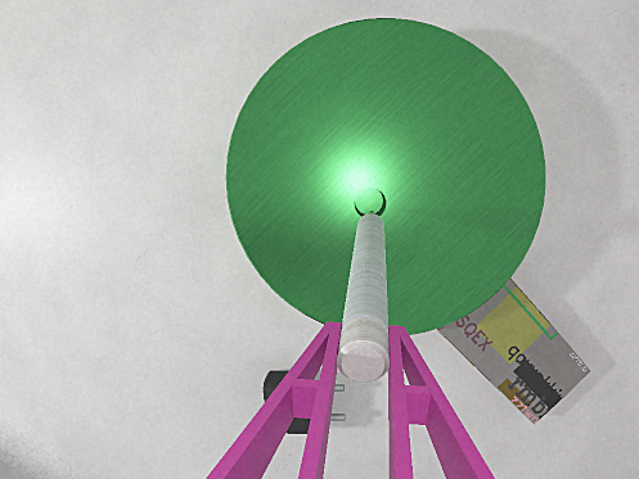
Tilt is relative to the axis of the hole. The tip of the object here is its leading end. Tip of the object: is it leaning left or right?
Right.
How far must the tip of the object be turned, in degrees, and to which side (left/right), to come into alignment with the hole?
2.5 degrees, left
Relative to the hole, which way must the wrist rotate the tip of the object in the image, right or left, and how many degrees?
Left, 2.5 degrees
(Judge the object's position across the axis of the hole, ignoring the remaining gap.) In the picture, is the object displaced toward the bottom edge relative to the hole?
Yes
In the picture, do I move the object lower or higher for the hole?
Move it higher in the picture.
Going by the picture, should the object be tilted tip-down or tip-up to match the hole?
tip-down
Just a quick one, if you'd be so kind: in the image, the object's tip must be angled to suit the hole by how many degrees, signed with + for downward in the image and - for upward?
+11.3°
